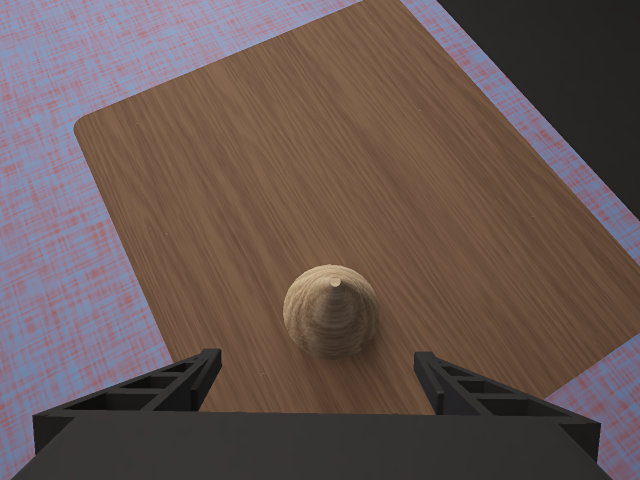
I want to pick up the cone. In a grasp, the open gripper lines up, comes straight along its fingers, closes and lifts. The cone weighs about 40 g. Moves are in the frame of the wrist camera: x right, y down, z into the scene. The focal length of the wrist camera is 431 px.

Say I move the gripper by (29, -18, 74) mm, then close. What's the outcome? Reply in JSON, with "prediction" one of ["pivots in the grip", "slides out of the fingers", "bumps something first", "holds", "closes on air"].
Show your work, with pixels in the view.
Open fingertips: (304, 290) and (436, 292)
Their height above the table: 37 mm
Way in: clear.
The fingers overlap it by 20 mm from their tips.
Width at the pads: 28 mm
Once gripped, the pads press on it about 25° from head-on.
Weight: about 40 g
Center of mass: (332, 303)
The pads can hold that.
Answer: {"prediction": "holds"}

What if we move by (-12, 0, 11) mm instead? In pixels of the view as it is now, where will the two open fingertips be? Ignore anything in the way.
(199, 350) and (378, 353)

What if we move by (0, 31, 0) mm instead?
(221, 438) and (413, 440)

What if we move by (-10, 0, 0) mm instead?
(196, 358) and (387, 361)

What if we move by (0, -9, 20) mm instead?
(232, 325) and (403, 327)

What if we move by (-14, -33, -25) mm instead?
(163, 277) and (388, 280)

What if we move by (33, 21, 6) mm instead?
(308, 406) and (493, 408)

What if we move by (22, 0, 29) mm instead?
(285, 340) and (449, 343)
